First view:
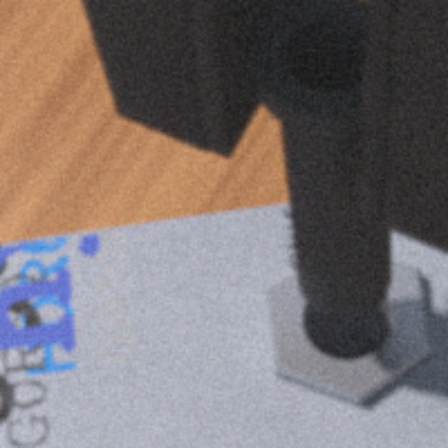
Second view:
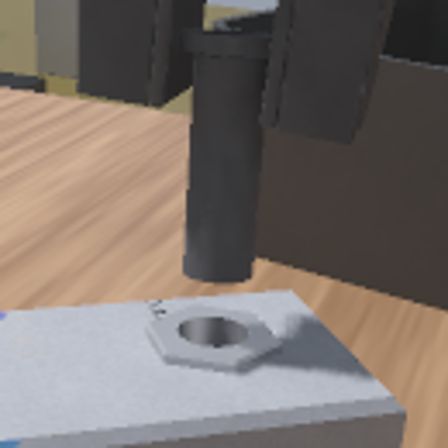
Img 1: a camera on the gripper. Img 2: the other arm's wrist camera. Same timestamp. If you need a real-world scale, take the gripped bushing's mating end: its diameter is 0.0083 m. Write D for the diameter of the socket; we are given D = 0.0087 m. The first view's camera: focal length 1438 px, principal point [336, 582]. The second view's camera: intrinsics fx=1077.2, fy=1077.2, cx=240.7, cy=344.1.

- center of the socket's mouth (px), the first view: [348, 318]
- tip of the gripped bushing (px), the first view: [344, 277]
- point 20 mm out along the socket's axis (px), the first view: [335, 202]
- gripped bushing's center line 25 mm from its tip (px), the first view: [332, 77]
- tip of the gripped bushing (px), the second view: [217, 273]
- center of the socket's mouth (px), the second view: [213, 331]
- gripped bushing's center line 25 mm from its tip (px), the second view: [231, 55]
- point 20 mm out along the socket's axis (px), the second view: [224, 171]
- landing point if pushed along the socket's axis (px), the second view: [213, 331]
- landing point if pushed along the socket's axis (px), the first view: [349, 317]
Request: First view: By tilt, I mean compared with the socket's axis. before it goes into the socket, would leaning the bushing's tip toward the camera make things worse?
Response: yes
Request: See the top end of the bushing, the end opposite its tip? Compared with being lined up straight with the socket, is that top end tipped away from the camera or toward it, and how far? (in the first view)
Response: Away from the camera, 6 degrees.
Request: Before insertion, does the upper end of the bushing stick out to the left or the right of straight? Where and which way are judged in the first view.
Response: right
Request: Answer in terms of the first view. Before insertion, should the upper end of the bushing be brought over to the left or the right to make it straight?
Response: left
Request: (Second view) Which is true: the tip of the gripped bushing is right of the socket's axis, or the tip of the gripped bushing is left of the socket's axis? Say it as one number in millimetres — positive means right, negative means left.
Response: 0.1
